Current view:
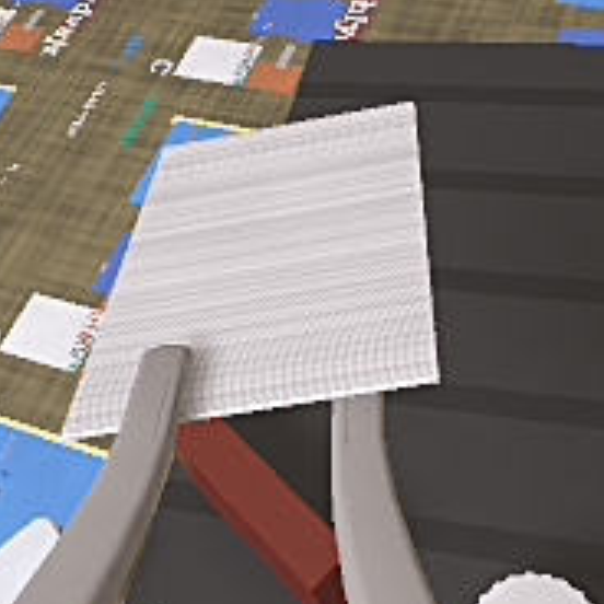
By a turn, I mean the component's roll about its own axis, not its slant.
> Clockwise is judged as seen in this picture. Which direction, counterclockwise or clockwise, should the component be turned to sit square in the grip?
Clockwise

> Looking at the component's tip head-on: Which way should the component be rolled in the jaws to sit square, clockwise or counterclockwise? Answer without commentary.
Counterclockwise

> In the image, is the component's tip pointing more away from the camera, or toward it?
Away

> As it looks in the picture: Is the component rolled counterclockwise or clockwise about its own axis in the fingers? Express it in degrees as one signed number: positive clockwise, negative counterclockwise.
-13.5

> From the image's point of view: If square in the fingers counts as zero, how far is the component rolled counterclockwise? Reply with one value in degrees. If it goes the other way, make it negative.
13.5
